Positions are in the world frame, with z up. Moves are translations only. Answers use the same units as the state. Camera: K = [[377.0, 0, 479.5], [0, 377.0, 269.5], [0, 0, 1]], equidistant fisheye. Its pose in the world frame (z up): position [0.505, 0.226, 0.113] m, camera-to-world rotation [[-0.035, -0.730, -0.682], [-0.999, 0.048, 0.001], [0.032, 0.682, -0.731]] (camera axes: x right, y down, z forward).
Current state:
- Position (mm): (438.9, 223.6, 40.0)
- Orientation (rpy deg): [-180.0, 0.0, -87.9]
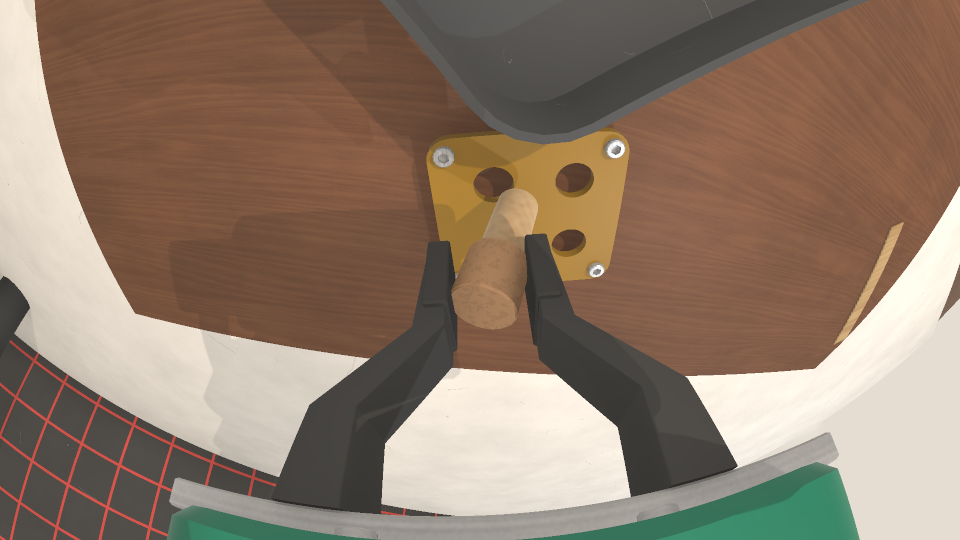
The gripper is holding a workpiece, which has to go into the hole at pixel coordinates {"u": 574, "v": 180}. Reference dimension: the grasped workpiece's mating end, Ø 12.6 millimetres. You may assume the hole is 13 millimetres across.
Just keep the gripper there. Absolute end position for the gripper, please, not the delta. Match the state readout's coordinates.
(438.9, 223.6, 40.0)

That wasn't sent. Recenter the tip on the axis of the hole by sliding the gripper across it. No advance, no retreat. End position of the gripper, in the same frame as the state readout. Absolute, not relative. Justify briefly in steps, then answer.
Now at (438.9, 223.6, 40.0)
Move by (4.3, -19.3, 0.0)
x: 438.9 + 4.3 = 443.2
y: 223.6 - 19.3 = 204.3
z: 40.0 + 0.0 = 40.0
Answer: (443.2, 204.3, 40.0)
